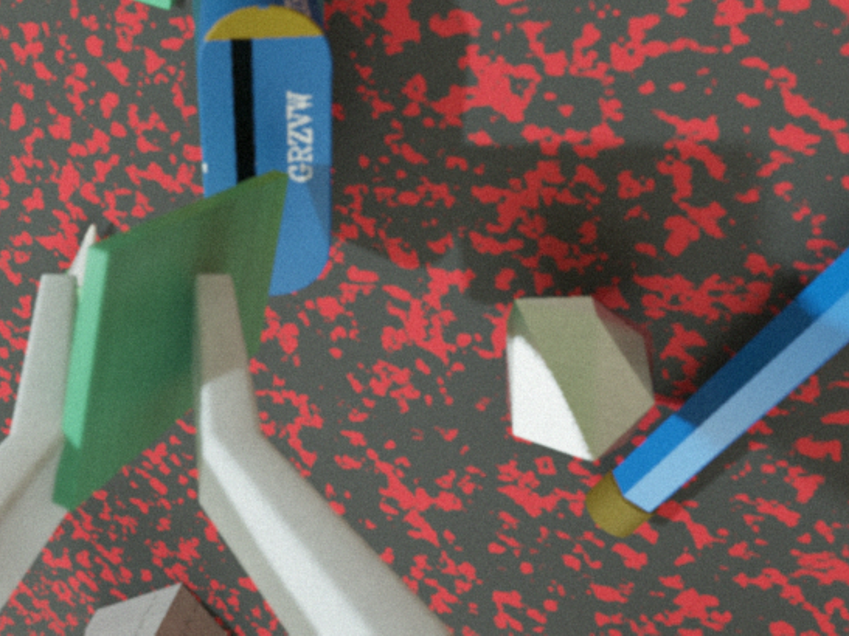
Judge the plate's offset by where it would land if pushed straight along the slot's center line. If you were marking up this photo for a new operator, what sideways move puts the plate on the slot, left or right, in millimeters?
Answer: Left, 2.3 mm
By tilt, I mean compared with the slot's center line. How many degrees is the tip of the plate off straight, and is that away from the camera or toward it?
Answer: 23°, away from the camera
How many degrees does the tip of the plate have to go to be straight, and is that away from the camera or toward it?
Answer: 23°, toward the camera
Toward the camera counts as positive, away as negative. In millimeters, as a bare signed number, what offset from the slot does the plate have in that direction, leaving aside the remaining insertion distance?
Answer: -23.0
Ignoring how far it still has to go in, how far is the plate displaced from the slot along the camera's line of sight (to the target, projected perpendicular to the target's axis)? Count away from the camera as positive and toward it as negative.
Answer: +23.0 mm
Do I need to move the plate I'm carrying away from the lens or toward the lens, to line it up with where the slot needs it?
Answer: I need to move it toward the lens.
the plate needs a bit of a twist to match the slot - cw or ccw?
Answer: ccw
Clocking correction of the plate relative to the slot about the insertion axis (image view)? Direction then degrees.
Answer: CCW 8 deg
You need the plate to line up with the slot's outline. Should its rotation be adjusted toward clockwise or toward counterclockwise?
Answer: It should be adjusted toward counterclockwise.
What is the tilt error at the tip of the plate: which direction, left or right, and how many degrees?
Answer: Right, 22°
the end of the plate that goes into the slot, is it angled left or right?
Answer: right
